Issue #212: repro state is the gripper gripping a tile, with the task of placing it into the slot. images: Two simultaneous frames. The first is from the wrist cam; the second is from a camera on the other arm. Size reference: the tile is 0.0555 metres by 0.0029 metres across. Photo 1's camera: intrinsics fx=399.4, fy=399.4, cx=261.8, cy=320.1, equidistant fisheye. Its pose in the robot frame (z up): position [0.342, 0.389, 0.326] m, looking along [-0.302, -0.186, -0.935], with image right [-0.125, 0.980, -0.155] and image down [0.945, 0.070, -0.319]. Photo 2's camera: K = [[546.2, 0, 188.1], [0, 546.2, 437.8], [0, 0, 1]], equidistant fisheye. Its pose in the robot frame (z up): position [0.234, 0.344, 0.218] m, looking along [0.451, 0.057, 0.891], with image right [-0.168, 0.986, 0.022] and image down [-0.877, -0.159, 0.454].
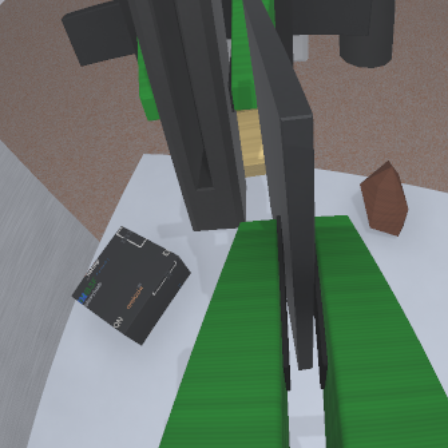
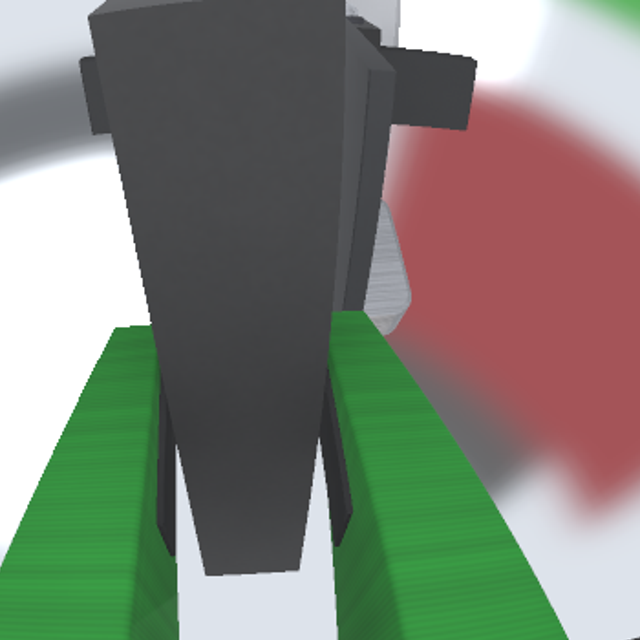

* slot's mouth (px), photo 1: [182, 91]
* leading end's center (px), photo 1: [265, 115]
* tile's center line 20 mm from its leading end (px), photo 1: [278, 172]
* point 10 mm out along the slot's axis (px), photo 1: [175, 115]
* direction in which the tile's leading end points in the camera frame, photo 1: [-0.11, -0.86, 0.49]
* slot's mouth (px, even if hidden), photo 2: [233, 336]
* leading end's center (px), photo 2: [357, 282]
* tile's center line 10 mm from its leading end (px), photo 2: [348, 240]
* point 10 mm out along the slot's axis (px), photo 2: [229, 292]
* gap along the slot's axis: 0.4 mm
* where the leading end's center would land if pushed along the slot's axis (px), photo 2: [358, 283]
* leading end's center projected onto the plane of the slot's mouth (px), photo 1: [265, 115]

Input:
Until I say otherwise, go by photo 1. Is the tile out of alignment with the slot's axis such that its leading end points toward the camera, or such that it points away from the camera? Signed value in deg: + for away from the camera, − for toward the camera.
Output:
1

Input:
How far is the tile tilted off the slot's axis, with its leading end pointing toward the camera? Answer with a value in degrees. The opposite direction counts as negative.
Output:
-1

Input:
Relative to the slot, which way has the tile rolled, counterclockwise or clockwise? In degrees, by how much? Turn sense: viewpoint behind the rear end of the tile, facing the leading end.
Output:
2° counterclockwise

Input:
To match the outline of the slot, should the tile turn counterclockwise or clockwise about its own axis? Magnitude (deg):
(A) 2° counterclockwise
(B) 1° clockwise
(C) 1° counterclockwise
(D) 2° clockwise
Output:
D

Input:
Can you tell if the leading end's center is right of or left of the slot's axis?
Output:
right

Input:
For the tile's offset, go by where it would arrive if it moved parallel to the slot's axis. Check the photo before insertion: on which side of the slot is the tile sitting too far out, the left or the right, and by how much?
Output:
The right, 17.9 mm

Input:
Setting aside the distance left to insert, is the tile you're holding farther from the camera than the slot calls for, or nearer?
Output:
Farther

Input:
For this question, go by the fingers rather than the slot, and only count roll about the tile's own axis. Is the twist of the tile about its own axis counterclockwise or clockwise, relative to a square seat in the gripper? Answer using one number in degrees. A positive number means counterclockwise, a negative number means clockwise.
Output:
0

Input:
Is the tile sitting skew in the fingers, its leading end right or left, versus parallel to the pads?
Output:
left

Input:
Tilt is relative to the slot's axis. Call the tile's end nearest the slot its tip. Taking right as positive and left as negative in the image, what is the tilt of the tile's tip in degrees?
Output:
-5°

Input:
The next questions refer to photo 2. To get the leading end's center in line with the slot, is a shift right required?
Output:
no

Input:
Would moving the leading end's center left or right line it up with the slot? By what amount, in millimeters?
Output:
17.7 mm left
